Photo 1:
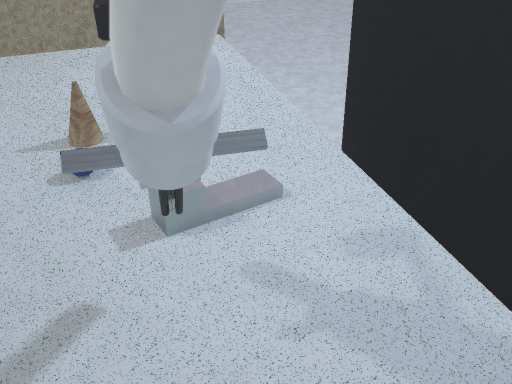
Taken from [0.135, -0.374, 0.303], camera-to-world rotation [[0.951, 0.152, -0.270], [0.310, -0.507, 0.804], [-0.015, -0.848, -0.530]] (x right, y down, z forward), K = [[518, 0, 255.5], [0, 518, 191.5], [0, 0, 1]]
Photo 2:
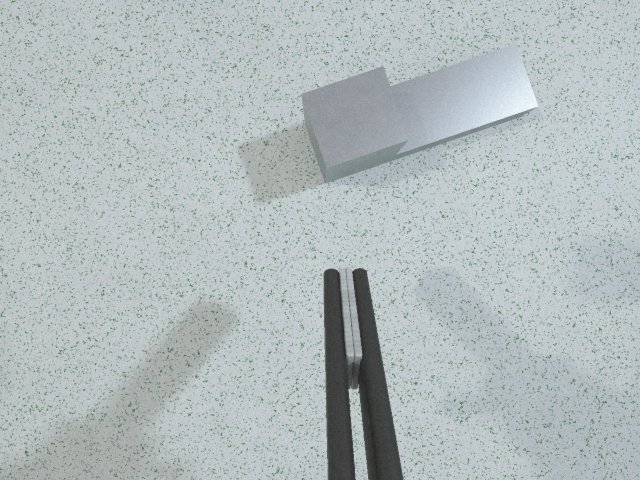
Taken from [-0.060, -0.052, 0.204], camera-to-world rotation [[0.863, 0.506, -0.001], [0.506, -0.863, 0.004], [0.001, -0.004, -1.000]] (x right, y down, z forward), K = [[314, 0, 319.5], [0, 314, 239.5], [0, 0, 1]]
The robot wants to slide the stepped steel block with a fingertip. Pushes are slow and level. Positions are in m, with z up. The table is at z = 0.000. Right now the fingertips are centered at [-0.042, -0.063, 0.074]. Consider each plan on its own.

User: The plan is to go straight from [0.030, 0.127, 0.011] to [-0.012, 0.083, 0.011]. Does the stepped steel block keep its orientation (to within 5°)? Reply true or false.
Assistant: true

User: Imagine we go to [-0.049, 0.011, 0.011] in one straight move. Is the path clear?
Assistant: No

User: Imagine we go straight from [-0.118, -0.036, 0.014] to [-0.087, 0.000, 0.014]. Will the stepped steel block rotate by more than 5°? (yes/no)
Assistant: no

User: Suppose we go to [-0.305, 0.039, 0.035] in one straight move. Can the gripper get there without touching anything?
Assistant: Yes

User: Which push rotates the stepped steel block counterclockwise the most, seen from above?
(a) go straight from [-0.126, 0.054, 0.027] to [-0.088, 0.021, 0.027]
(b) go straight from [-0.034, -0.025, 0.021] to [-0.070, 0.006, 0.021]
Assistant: (a)
